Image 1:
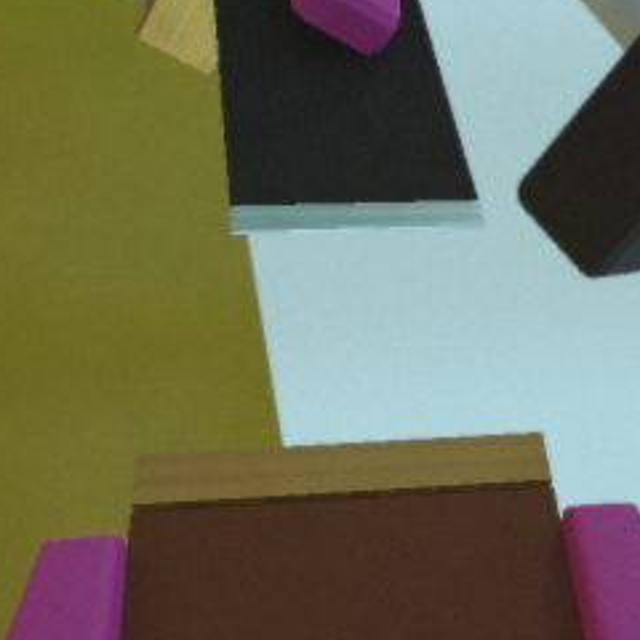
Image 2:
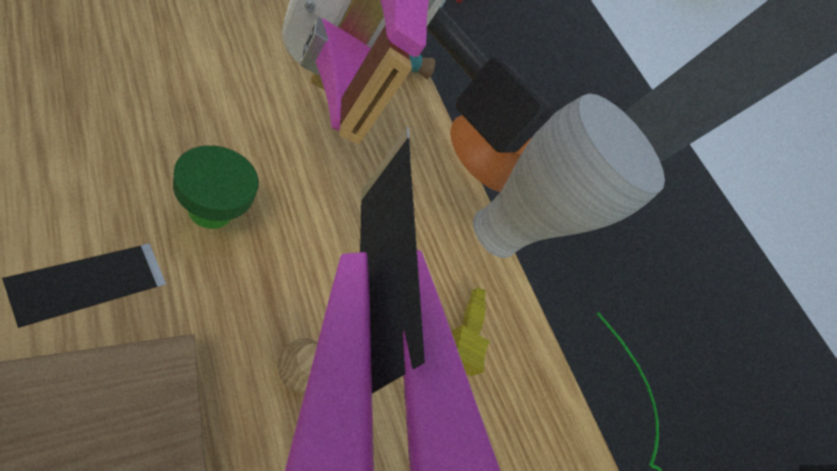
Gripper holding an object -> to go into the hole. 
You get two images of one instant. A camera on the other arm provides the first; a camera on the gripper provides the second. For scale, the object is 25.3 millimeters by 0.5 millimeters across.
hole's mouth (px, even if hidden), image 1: (344, 473)
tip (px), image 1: (361, 229)
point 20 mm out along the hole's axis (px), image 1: (334, 309)
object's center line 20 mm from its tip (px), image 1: (340, 115)
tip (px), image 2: (383, 161)
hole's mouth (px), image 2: (373, 104)
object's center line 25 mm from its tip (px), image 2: (383, 237)
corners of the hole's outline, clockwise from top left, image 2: (393, 68), (398, 71), (355, 135), (351, 133)
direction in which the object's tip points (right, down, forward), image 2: [-0.06, -0.81, 0.59]
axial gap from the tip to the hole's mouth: 31.3 mm
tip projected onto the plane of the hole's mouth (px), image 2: (379, 96)
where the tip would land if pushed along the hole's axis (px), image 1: (383, 469)

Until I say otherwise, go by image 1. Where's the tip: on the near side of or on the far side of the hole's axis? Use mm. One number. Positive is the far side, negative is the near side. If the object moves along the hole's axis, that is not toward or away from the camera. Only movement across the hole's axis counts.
-0.1

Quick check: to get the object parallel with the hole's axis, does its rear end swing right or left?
right

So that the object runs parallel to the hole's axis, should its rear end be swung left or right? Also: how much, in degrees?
3.6 degrees right

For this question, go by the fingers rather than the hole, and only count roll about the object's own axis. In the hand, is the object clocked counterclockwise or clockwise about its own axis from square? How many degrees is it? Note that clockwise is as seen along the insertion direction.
29.6 degrees clockwise

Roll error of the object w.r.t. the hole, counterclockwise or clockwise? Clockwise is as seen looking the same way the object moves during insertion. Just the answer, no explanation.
counterclockwise
